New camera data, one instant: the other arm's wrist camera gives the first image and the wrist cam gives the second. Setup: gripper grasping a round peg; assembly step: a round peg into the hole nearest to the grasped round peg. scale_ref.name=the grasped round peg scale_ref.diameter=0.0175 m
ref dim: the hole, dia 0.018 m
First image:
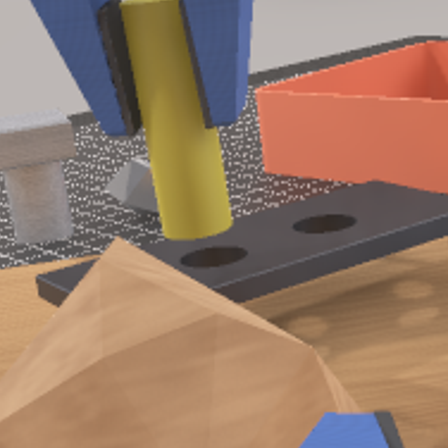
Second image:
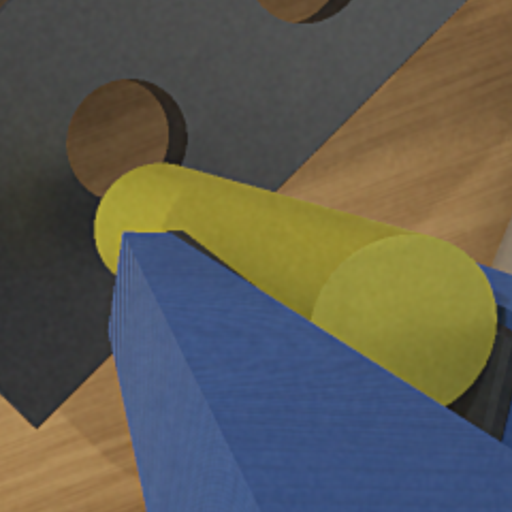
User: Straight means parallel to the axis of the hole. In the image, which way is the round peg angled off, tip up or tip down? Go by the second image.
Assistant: Tip up
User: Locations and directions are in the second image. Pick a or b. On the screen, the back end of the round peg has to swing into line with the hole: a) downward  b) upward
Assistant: b
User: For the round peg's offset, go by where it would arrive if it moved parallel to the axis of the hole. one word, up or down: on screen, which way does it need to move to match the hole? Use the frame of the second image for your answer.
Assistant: up
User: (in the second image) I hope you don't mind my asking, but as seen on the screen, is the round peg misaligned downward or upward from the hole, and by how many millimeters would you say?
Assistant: Downward, 10.5 mm
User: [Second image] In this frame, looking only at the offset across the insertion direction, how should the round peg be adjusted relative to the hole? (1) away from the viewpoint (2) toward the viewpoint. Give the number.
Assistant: 2
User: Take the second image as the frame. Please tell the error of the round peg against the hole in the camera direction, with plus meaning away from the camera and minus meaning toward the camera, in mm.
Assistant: +2.8 mm
